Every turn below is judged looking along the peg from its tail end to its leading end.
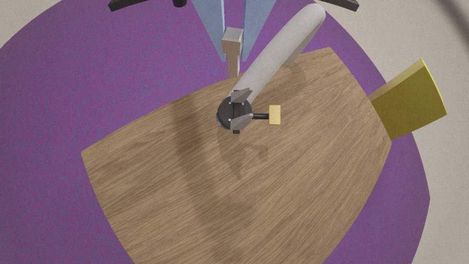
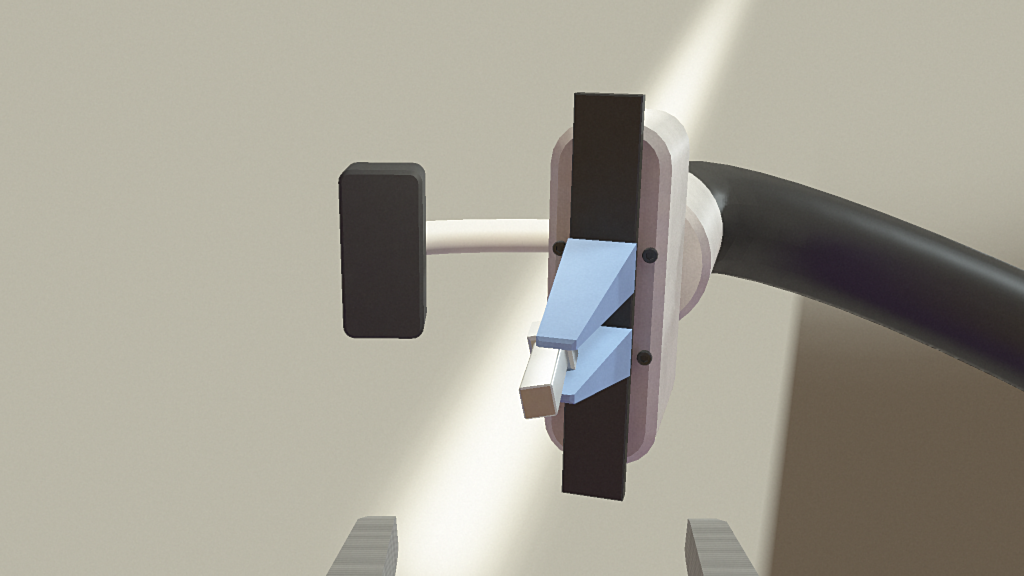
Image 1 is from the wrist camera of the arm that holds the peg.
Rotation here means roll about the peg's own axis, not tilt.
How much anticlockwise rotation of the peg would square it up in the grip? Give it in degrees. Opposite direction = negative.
+12

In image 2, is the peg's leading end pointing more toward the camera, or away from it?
toward
